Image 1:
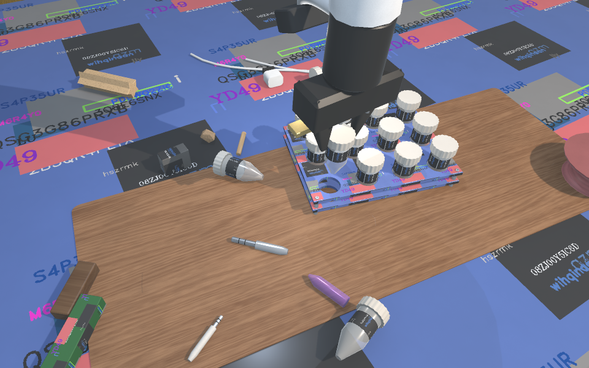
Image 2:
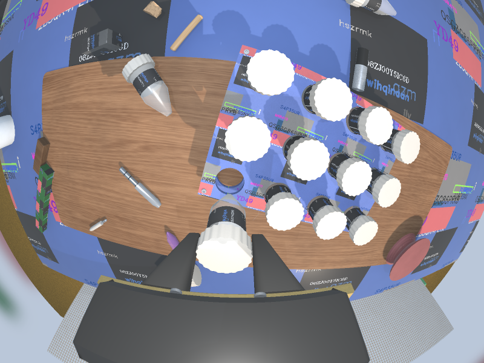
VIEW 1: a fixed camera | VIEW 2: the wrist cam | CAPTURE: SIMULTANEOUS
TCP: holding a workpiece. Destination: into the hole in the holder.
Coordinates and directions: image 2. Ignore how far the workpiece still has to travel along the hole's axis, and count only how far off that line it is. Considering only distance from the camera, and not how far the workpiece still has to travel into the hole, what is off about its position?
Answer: It is too far from the camera

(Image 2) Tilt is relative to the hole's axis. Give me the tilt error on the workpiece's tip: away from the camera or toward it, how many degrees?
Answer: Toward the camera, 5°
